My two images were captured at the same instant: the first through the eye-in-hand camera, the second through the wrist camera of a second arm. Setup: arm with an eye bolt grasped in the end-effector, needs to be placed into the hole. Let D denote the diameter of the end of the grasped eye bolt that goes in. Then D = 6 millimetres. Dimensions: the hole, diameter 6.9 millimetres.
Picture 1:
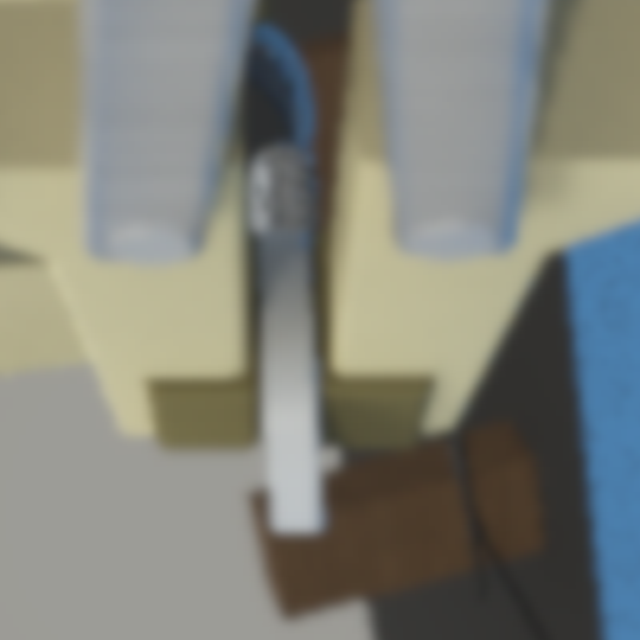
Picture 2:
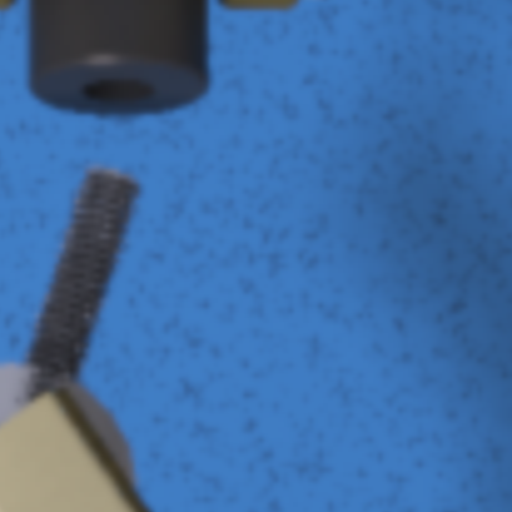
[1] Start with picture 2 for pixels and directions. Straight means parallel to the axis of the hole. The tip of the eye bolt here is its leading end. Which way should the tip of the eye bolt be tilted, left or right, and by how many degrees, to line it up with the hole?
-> Left, 18 degrees

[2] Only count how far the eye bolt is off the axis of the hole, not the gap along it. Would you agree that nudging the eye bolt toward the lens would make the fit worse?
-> No
